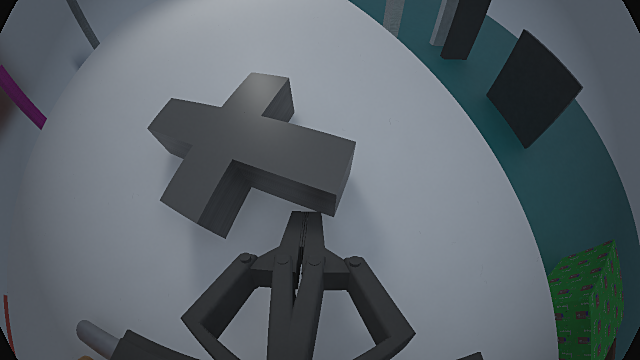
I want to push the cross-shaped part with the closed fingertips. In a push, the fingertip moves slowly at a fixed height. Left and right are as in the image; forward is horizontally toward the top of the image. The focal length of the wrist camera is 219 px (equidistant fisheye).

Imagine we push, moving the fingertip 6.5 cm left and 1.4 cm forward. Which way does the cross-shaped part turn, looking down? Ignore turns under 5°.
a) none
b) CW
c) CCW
b
